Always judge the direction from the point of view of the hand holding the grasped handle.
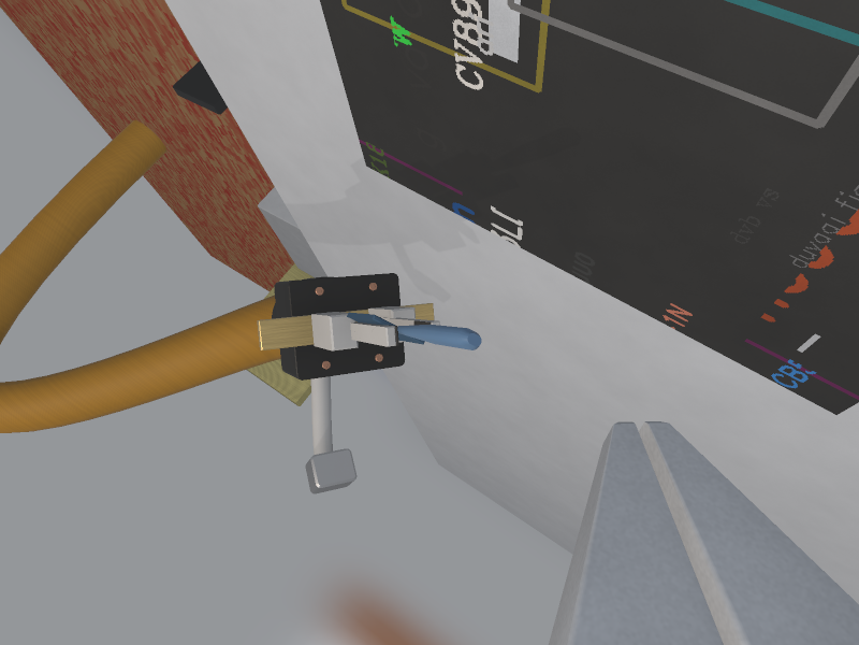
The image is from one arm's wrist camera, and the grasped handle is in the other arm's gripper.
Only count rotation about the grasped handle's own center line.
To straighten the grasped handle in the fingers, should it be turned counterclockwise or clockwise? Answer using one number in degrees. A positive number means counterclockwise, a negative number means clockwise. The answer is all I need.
-30
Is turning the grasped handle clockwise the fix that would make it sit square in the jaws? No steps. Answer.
yes
